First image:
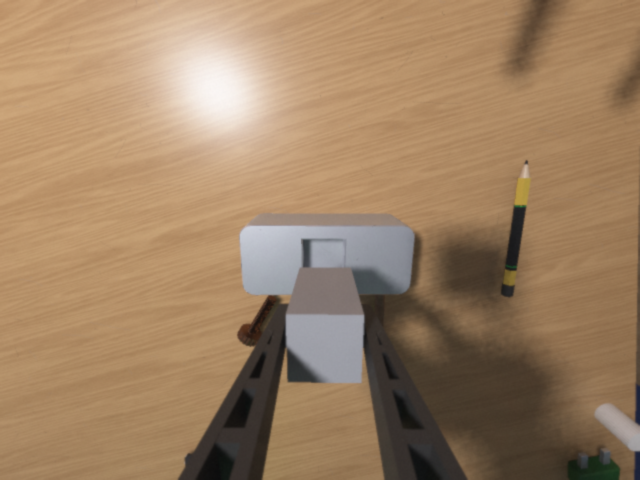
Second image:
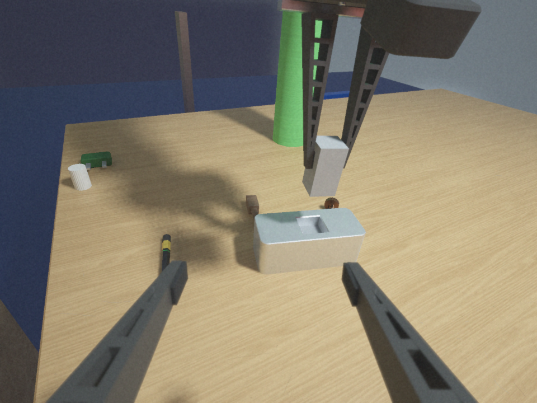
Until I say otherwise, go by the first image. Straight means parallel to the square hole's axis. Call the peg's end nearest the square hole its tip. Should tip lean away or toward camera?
toward

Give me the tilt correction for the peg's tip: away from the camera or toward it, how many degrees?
Toward the camera, 3.0°

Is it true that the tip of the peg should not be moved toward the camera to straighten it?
No

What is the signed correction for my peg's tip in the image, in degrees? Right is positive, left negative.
-1.6°

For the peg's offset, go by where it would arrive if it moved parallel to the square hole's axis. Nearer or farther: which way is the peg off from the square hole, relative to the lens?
Farther

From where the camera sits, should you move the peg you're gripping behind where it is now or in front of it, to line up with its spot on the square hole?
In front

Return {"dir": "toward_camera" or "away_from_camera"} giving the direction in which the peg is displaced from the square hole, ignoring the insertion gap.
{"dir": "away_from_camera"}
